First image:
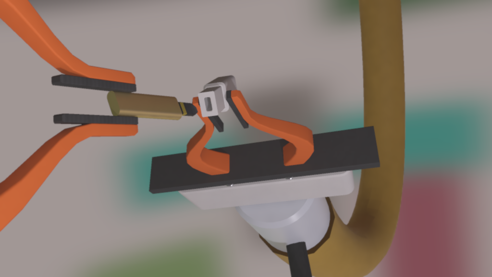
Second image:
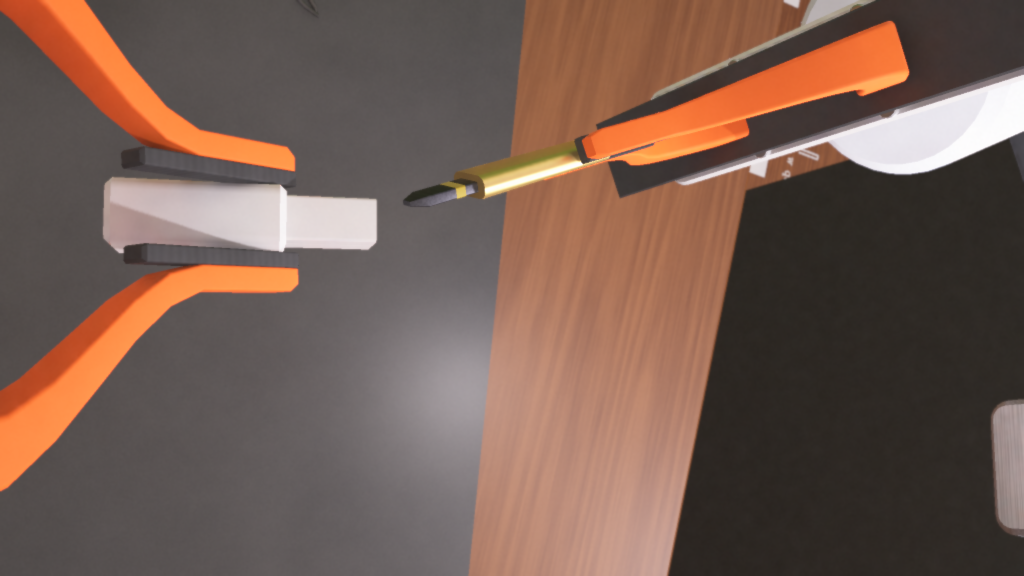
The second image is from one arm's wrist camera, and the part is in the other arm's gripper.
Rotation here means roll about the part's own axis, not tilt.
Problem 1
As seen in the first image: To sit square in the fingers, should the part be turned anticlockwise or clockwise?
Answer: clockwise

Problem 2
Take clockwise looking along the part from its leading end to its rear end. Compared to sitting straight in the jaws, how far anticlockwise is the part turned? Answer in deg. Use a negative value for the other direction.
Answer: -21

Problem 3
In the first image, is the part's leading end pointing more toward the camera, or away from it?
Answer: away
